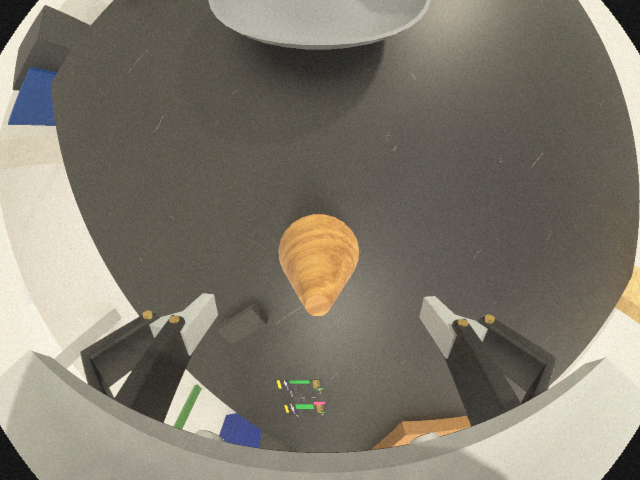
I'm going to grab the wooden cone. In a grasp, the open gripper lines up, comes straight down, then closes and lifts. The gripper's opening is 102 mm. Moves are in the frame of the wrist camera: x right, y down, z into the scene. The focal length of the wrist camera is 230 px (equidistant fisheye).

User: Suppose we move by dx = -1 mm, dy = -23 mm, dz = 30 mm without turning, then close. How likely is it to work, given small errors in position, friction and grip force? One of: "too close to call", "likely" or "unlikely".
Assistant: unlikely

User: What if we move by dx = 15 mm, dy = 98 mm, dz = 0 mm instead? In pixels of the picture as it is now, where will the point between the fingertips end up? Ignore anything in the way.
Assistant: (342, 446)

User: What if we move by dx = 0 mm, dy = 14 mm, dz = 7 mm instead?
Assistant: (318, 333)

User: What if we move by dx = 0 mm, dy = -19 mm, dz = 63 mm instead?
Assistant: (319, 259)

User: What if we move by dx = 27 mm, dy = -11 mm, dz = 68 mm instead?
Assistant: (354, 269)

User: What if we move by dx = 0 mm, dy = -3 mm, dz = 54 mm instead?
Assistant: (319, 283)

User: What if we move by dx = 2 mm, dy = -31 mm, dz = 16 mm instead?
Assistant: (322, 243)
